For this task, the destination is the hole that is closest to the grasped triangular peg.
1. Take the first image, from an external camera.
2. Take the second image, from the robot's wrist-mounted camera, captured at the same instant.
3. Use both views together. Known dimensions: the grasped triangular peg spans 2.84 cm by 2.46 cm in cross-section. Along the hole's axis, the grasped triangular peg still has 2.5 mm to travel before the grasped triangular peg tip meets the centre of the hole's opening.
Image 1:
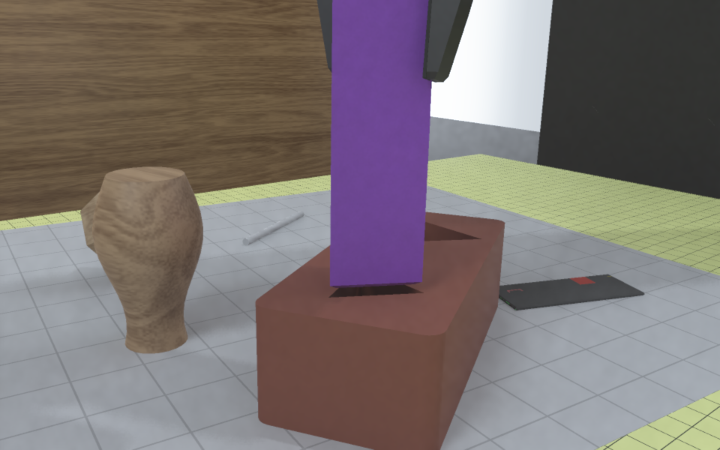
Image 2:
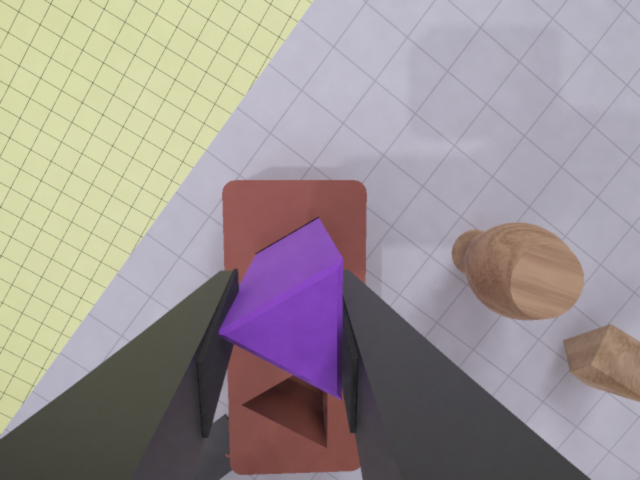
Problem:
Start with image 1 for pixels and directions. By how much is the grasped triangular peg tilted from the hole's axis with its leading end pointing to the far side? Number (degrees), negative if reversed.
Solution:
0
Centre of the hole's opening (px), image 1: (371, 285)
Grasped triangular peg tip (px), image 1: (371, 277)
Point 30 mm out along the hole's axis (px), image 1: (374, 192)
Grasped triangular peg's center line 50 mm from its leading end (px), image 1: (375, 117)
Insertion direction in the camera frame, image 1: [-0.02, 0.96, 0.28]
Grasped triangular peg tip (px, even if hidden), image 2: (298, 253)
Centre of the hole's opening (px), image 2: (297, 253)
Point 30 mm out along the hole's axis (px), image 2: (298, 268)
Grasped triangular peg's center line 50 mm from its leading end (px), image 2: (298, 282)
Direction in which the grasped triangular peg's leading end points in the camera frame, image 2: [-0.05, -0.13, 0.99]
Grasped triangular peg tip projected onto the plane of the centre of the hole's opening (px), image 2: (297, 252)
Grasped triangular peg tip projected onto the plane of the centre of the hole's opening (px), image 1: (370, 285)
